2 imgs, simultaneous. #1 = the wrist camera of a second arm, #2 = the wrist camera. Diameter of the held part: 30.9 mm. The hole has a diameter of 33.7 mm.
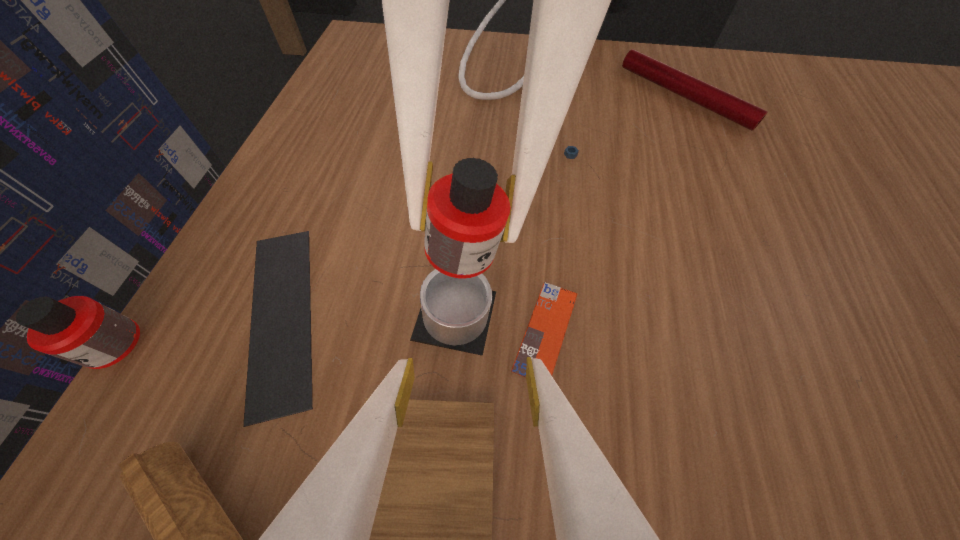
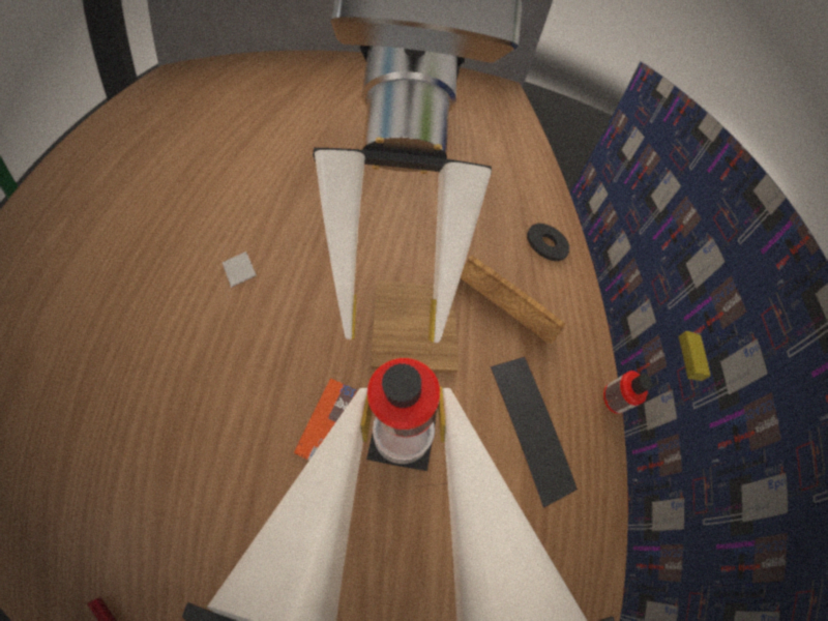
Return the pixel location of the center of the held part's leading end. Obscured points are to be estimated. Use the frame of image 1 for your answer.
(459, 250)

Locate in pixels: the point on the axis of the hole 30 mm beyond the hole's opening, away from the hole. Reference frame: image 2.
(406, 418)

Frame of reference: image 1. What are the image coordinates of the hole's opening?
(456, 293)

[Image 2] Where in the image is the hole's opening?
(403, 429)

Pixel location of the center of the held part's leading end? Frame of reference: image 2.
(406, 408)

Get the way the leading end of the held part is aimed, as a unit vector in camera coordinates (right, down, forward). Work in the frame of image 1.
[-0.17, 0.54, 0.83]

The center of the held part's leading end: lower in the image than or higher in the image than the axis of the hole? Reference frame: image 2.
higher

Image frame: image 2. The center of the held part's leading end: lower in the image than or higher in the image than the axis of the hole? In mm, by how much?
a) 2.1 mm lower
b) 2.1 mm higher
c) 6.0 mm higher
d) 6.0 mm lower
b

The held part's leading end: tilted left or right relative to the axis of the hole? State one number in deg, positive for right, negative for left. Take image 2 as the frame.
5

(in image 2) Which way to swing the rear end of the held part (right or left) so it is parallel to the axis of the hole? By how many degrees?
right, 5°

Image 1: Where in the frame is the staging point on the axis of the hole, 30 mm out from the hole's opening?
(457, 264)

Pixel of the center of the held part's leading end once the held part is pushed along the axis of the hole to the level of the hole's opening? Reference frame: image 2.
(402, 426)

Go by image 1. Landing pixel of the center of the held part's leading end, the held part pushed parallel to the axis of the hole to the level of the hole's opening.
(457, 297)

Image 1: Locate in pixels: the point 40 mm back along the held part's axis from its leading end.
(473, 184)

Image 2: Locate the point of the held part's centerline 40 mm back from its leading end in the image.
(402, 385)

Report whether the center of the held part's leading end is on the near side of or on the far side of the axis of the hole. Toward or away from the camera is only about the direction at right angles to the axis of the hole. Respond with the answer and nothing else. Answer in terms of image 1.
near side

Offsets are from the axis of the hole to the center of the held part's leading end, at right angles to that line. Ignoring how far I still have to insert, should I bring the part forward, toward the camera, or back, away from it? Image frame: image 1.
I should bring it back.
